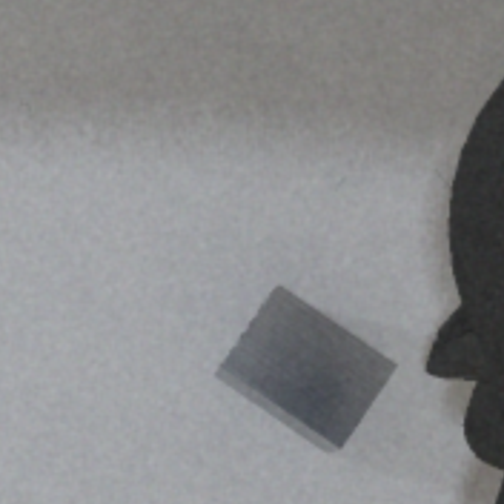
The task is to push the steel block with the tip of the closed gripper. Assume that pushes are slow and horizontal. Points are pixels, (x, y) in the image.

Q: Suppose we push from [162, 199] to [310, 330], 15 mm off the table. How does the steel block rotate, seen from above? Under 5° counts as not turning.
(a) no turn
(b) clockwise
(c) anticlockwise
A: b
